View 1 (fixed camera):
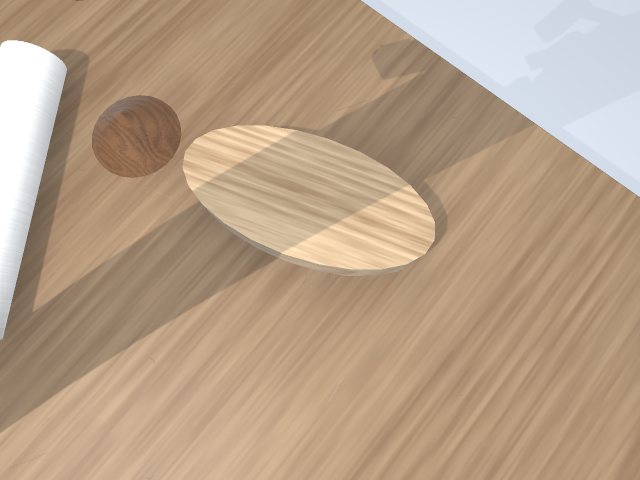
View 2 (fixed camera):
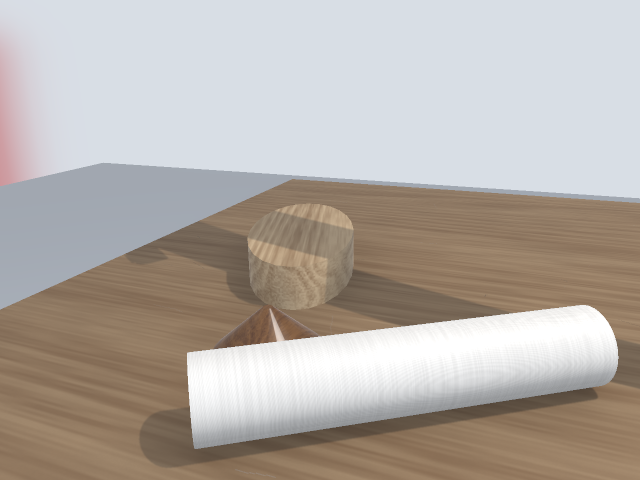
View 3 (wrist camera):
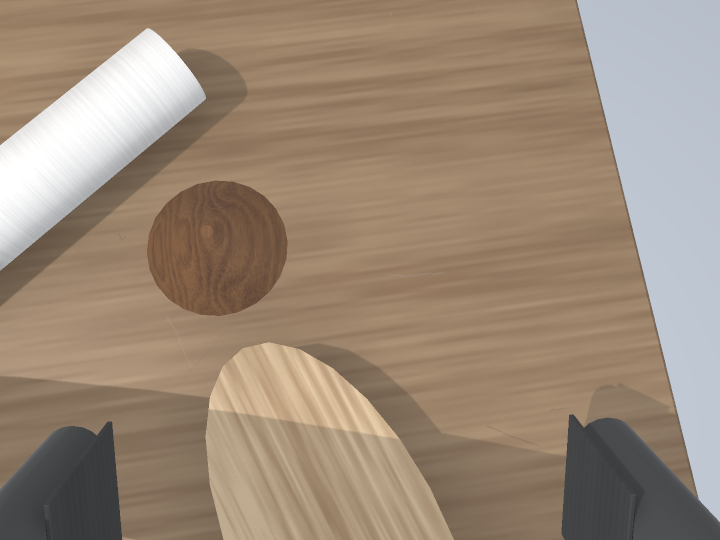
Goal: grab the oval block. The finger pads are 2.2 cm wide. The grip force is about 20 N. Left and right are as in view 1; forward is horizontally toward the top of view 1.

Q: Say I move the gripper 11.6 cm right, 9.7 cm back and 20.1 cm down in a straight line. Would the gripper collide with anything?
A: No.
